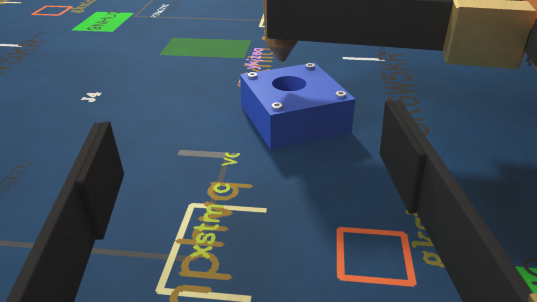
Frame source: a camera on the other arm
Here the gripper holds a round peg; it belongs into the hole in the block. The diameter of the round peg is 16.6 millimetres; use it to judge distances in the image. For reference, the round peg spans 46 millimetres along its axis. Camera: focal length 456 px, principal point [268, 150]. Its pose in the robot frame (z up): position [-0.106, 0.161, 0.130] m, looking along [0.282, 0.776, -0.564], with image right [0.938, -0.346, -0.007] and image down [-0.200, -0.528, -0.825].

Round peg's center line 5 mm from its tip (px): [281, 51]
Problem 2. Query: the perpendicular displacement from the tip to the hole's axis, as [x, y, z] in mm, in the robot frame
[3.0, -2.8, 0.0]
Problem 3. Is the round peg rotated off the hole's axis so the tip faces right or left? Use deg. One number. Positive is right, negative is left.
2.7
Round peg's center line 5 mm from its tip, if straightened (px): [282, 51]
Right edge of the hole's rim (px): [306, 83]
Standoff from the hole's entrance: 12.5 mm
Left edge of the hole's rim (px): [271, 83]
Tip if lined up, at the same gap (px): [289, 61]
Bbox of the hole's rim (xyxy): [271, 76, 306, 91]
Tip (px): [282, 60]
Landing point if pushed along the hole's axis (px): [282, 82]
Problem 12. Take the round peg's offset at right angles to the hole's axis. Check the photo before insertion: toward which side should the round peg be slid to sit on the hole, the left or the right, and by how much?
The right, 3.9 mm
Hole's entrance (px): [289, 83]
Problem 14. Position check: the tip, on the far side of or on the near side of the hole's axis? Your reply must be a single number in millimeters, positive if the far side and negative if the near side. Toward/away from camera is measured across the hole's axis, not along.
1.4
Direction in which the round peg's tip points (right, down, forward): [0.05, 0.85, 0.53]
